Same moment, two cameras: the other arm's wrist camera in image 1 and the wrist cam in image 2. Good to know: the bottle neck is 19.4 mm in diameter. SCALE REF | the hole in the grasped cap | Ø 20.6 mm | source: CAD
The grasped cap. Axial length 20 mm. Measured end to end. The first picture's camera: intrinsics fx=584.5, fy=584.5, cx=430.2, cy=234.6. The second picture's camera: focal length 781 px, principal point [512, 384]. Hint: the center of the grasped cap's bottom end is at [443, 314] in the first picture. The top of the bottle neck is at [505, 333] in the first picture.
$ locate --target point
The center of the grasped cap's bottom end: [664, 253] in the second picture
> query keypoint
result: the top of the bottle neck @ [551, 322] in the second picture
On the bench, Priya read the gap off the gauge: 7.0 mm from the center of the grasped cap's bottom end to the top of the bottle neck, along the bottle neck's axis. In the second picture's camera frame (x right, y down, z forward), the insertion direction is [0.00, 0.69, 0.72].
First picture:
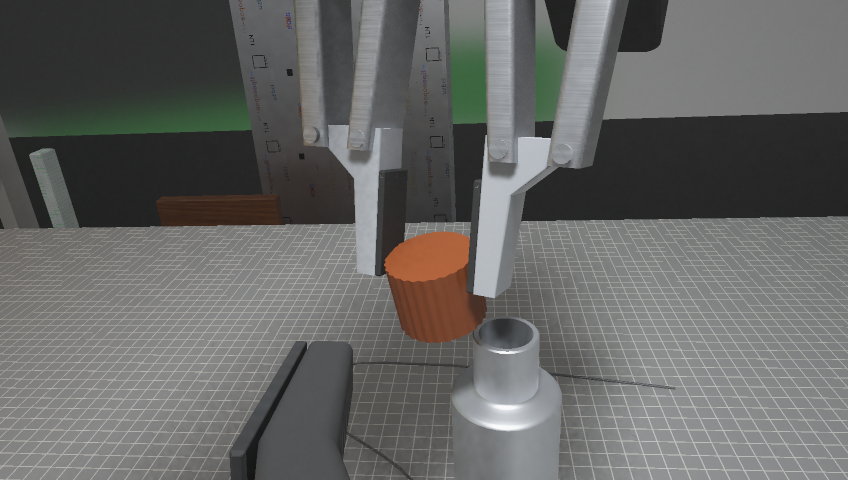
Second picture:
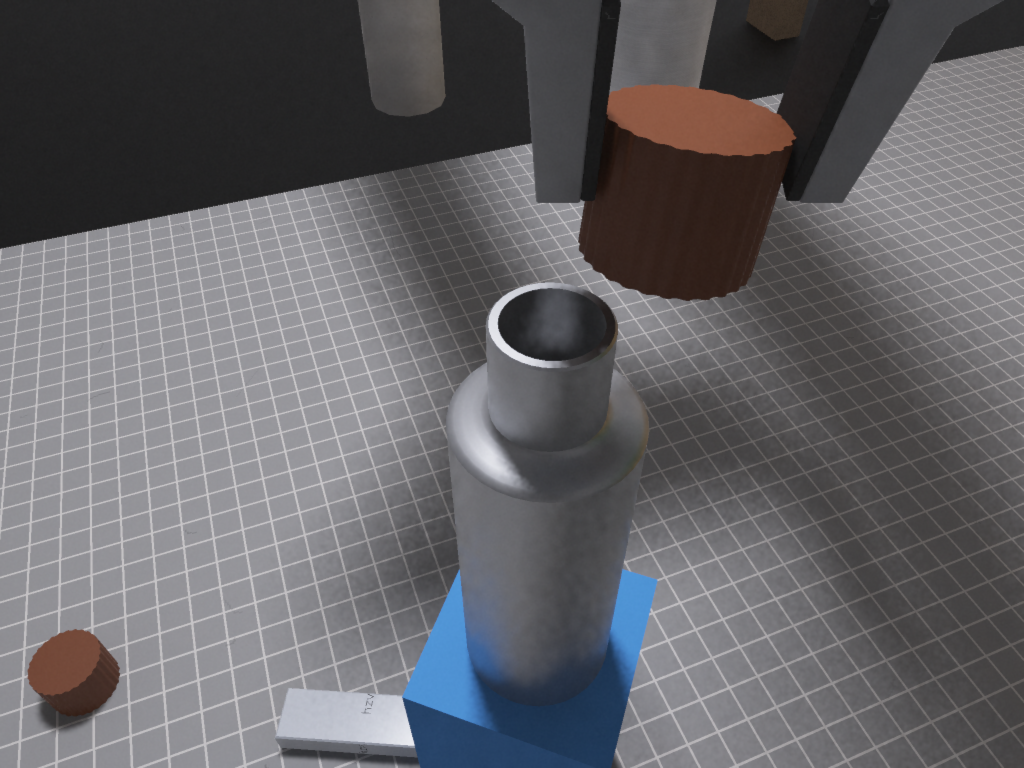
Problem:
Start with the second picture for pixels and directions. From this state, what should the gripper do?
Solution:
Swing the grasped cap's upper end 4° to the left and 9° toward the viewer, pivoting on its leading end. Shift the grasped cap 15 mm to the left and 10 mm toward the viewer. Then guide it straight on.
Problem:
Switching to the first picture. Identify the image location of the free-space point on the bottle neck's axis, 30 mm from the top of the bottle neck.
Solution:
[506, 239]
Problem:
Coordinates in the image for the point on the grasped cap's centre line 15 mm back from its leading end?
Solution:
[433, 270]
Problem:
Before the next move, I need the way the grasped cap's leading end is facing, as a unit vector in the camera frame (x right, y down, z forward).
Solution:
[0.19, 0.86, 0.47]
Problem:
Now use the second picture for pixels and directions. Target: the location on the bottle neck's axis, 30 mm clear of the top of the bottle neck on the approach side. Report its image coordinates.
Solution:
[561, 134]
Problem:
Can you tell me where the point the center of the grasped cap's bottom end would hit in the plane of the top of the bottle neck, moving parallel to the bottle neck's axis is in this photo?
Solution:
[657, 290]
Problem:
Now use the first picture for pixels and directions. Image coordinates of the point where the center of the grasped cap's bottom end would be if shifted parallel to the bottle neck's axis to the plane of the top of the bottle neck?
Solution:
[444, 334]
